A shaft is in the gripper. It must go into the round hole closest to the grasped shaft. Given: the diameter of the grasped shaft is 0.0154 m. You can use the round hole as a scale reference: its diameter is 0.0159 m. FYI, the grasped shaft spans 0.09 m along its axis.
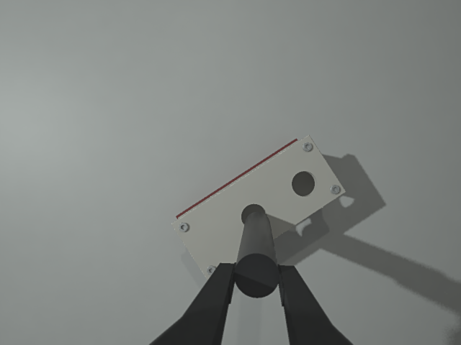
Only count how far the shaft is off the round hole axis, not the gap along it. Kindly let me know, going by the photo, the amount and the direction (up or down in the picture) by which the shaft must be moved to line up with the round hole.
Up, 4.3 mm
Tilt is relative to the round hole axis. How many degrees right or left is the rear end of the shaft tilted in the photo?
6° left.
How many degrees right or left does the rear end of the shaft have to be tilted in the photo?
6° right.
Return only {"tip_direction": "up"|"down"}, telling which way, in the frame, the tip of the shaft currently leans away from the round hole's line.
{"tip_direction": "up"}
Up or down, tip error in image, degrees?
Up 3°
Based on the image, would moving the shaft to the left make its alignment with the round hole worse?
No
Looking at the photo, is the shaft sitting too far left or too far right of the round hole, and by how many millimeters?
Too far right, 1.8 mm
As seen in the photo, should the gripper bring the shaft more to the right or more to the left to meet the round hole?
It should bring it more to the left.
